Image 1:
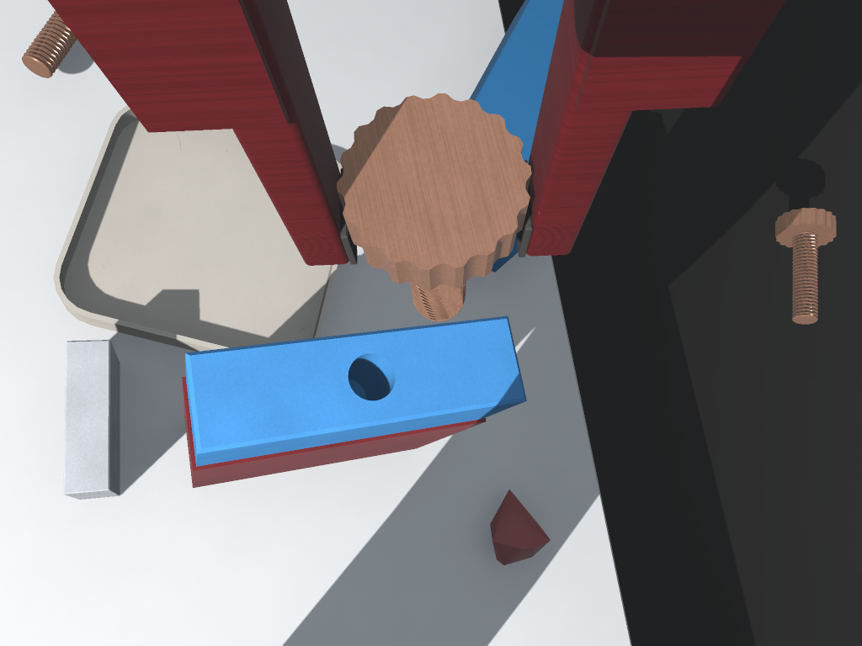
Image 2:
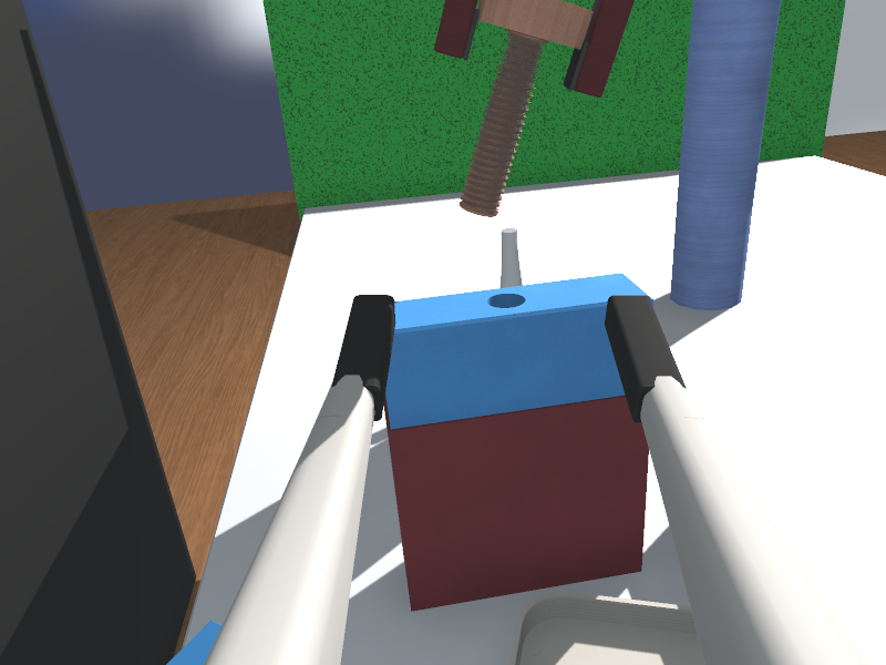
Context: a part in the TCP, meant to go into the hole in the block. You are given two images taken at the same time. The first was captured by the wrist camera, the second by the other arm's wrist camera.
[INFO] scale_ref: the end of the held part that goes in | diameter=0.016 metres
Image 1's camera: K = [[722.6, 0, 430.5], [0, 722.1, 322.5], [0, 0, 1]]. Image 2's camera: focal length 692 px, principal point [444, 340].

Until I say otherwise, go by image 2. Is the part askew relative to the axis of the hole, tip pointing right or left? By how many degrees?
19° left
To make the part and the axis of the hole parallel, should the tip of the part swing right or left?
right
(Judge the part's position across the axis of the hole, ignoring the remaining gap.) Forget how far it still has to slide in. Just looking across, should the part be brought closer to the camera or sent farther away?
farther away
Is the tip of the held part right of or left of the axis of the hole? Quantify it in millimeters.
10 mm left
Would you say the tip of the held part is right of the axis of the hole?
no
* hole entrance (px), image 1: [371, 376]
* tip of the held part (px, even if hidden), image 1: [439, 297]
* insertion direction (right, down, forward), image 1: [-0.30, 0.27, 0.91]
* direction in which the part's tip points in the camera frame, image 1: [0.02, 0.27, 0.96]
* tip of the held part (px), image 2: [477, 210]
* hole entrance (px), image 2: [506, 300]
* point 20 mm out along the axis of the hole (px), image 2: [504, 256]
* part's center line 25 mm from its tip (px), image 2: [496, 145]
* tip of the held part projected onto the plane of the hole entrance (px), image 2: [483, 316]
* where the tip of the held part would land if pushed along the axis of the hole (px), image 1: [399, 335]
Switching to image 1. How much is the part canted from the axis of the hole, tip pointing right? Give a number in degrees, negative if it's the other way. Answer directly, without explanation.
+19
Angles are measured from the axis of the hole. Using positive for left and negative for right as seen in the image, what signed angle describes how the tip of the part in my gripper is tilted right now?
-19°
